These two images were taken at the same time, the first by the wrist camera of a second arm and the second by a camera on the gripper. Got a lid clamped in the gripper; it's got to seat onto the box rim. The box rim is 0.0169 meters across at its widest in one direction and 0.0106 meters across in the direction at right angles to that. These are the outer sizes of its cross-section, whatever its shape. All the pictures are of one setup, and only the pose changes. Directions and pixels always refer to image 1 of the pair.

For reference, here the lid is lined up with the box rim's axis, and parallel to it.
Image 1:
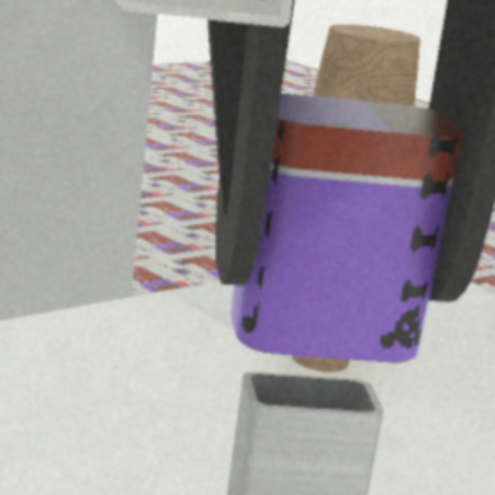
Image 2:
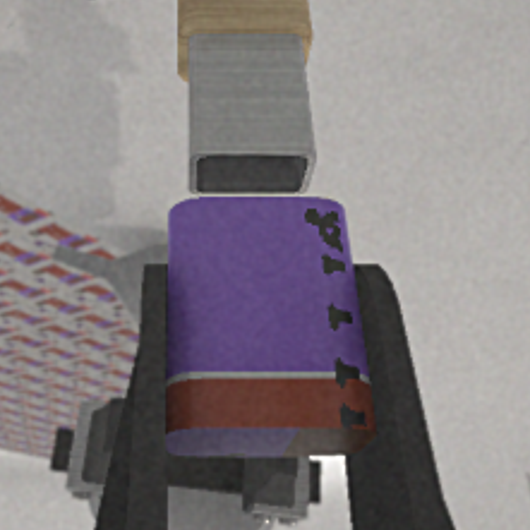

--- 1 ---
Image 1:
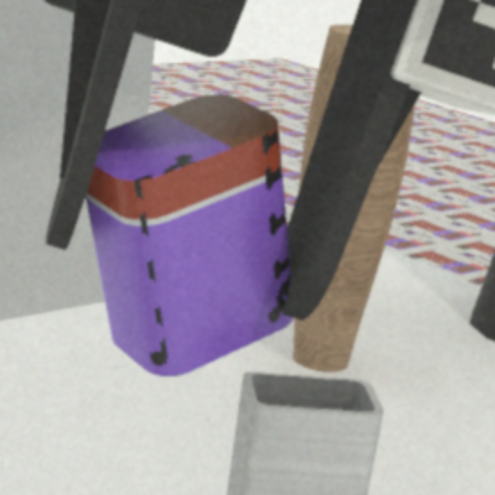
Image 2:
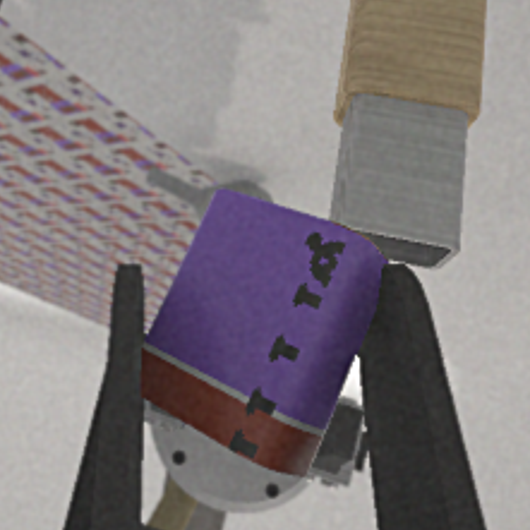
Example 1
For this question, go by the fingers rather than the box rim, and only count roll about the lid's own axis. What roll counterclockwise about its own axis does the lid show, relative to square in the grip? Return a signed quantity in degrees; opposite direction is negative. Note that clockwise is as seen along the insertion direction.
33
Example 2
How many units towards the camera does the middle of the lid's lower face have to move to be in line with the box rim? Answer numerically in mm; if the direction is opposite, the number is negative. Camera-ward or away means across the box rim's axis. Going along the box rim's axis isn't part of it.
8
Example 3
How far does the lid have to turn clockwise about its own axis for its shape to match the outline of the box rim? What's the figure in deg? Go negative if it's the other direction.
29
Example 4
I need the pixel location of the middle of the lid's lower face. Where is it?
[203, 327]
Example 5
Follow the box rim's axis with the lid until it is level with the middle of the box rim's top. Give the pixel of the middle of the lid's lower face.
[200, 351]
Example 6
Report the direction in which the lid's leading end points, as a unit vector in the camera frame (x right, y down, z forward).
[0.12, 0.79, 0.60]

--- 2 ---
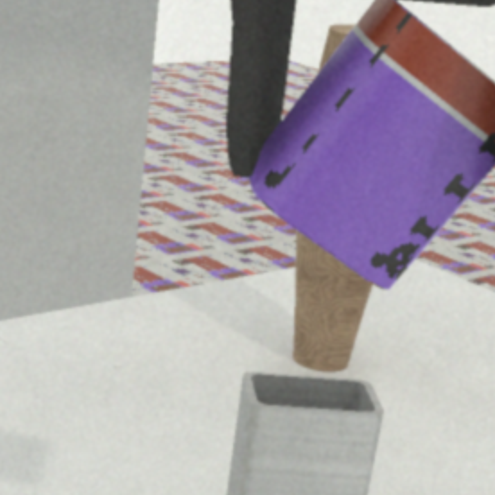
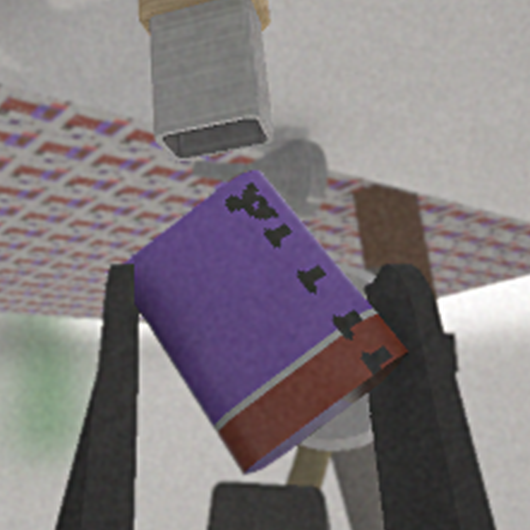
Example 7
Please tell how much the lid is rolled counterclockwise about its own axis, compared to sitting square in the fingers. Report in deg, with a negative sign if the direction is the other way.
21
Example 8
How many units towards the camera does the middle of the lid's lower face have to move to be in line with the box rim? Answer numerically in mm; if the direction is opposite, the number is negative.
10
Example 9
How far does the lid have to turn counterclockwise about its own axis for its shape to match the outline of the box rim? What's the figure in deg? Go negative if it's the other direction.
1
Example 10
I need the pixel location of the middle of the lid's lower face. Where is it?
[316, 229]
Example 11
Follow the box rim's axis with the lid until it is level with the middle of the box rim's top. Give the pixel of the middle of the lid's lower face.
[295, 360]
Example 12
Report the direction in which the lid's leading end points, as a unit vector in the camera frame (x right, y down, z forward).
[-0.59, 0.72, 0.36]

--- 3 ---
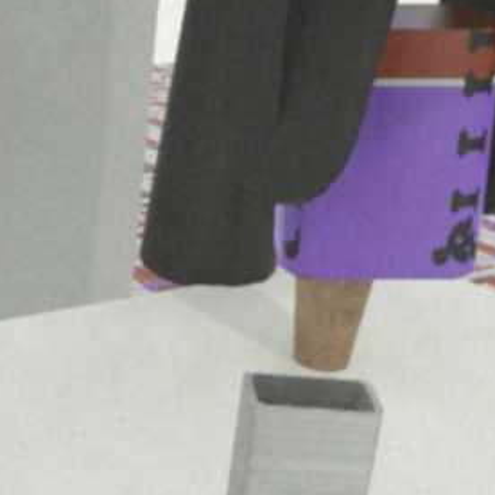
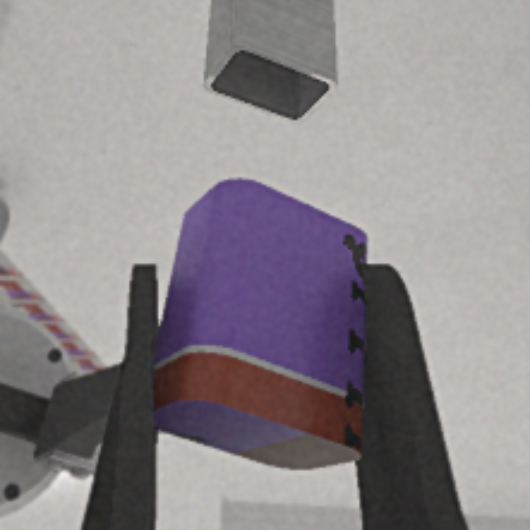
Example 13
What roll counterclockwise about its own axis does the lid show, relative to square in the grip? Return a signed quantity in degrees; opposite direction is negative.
-27
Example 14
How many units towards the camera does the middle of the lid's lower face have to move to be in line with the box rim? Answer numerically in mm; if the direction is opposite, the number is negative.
-3
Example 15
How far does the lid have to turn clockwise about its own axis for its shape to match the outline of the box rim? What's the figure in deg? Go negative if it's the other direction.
-2
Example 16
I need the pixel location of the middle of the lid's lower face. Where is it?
[372, 256]
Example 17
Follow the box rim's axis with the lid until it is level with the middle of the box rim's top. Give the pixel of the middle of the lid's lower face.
[345, 408]
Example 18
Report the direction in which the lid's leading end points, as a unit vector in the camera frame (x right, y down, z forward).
[-0.01, 0.89, 0.46]

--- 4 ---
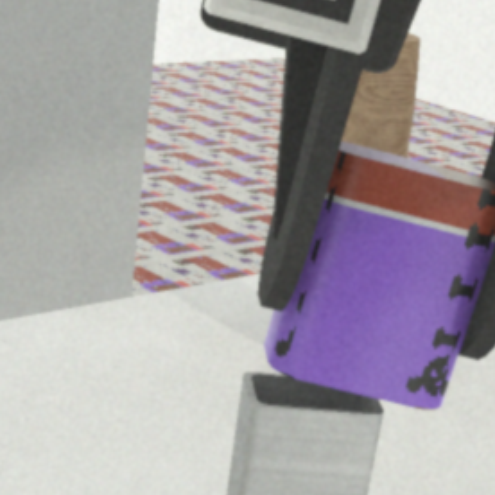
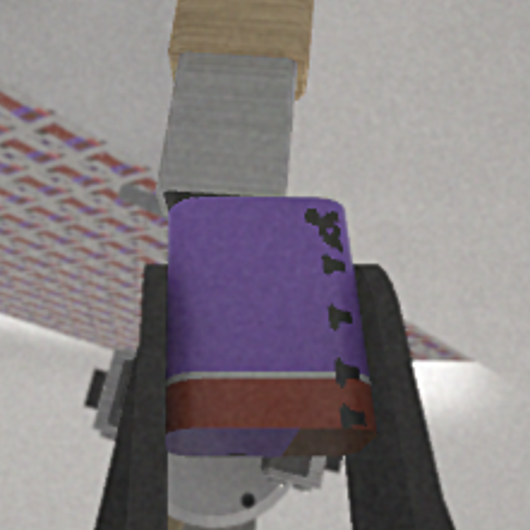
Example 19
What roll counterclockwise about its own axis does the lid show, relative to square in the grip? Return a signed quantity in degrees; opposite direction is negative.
0
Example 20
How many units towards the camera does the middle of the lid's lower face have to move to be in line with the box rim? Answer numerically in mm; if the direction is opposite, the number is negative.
2
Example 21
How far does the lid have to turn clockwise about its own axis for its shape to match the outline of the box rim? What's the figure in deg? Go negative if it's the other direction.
-5
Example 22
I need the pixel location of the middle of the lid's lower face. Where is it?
[350, 376]
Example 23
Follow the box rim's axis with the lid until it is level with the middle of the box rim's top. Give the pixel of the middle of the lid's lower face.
[347, 393]
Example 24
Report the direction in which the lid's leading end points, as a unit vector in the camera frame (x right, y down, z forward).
[-0.25, 0.92, 0.31]
